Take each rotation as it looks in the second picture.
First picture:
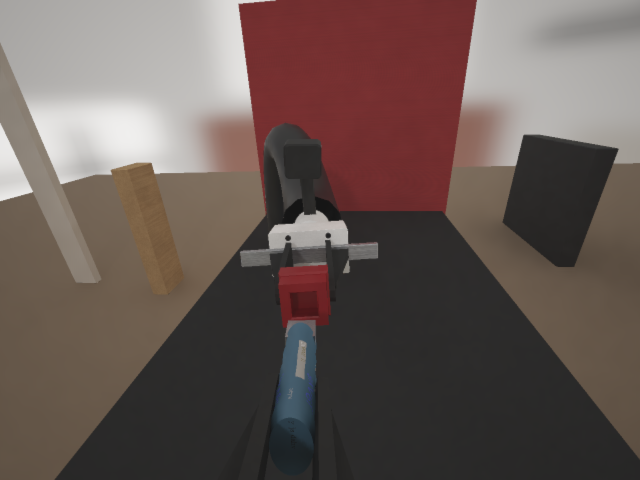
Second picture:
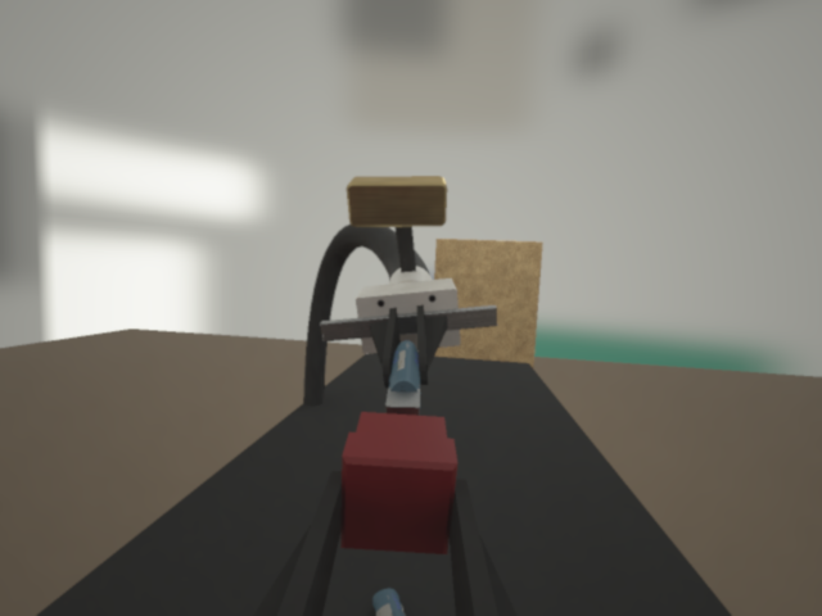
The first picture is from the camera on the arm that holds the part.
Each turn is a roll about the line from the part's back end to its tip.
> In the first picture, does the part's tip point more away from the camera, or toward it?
Away
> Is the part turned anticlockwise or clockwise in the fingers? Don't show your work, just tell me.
Clockwise
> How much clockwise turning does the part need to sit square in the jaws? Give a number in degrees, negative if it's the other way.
-7
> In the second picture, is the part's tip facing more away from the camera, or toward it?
Toward
